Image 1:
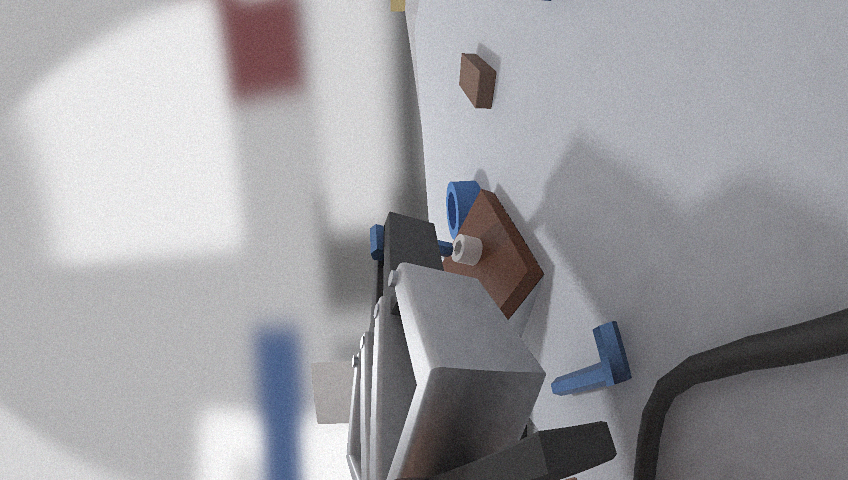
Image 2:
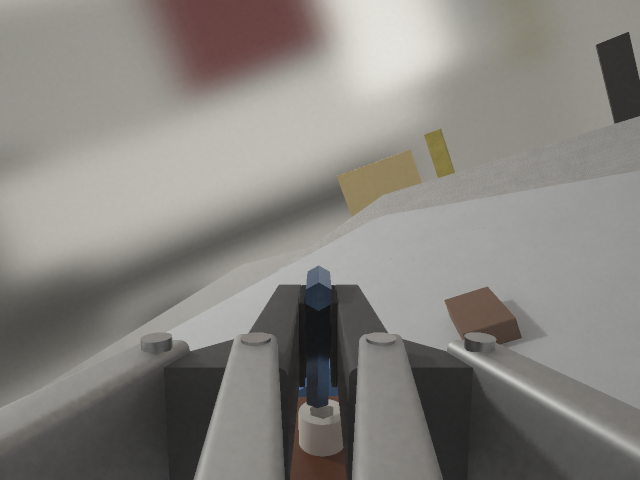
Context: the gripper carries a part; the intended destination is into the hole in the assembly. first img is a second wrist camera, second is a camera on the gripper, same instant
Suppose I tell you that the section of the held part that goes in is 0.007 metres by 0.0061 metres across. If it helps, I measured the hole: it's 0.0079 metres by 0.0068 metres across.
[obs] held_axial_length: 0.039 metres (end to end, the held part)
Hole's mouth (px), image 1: (457, 247)
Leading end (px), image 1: (450, 250)
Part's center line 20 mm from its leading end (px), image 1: (410, 241)
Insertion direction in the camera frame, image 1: [0.92, 0.22, 0.32]
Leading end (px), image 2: (317, 402)
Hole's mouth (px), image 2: (322, 411)
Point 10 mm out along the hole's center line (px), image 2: (322, 378)
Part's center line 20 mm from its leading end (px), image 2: (318, 335)
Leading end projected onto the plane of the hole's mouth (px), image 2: (317, 413)
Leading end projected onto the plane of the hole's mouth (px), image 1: (457, 251)
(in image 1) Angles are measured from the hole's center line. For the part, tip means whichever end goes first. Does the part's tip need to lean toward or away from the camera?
It needs to lean toward the camera.
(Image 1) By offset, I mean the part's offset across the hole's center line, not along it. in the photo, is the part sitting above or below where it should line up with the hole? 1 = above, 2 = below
2
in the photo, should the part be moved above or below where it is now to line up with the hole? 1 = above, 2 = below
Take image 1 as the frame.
1
